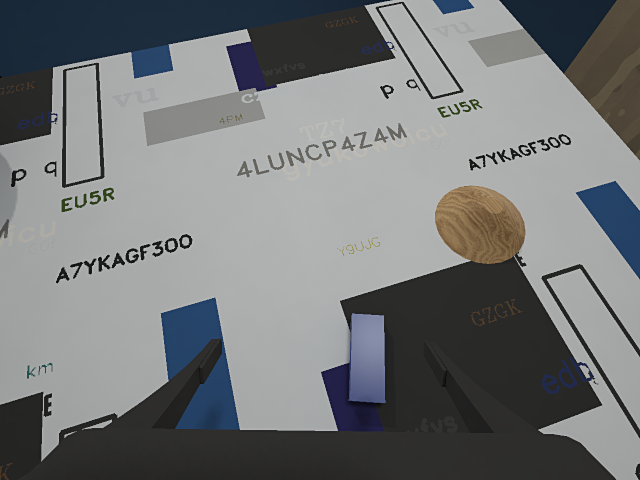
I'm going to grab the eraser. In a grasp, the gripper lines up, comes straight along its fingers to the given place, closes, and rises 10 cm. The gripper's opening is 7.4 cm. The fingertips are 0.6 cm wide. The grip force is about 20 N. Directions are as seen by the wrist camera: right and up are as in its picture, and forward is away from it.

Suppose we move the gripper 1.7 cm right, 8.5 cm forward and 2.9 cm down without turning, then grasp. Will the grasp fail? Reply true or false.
false
